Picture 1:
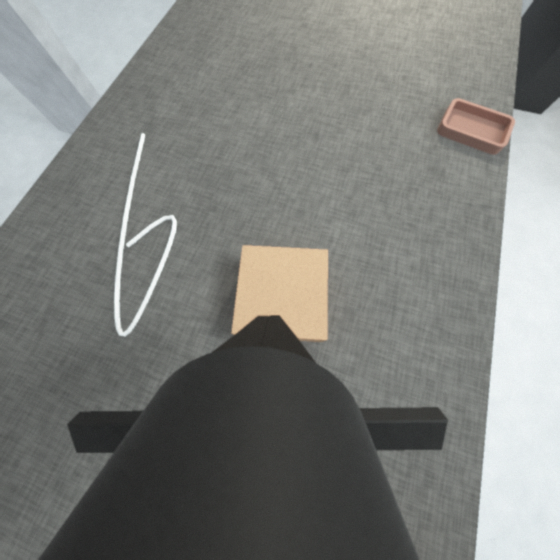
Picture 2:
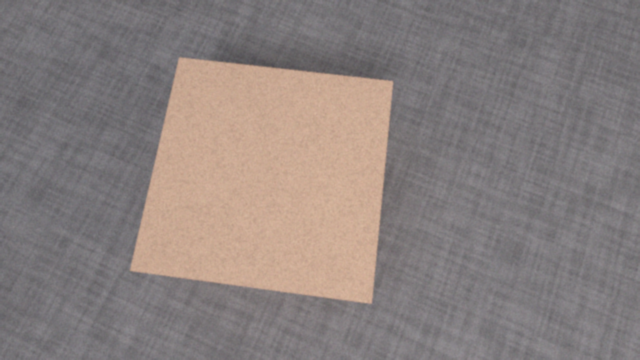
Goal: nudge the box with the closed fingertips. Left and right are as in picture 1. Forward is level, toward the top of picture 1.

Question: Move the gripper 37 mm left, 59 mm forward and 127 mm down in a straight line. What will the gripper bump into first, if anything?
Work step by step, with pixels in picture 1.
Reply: Path of the gripper's tip: (269, 325) to (246, 289)
Height above the table: 139 mm to 12 mm
After 104 mm, a finger hits the box at (255, 300).
Answer: The box
